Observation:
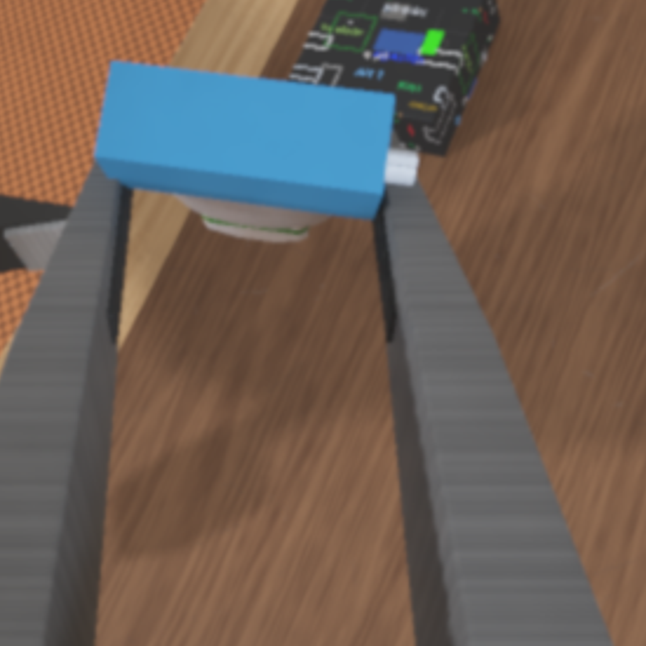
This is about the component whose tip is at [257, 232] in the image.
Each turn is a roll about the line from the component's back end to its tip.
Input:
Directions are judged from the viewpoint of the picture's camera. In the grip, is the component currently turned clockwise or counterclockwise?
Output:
Clockwise
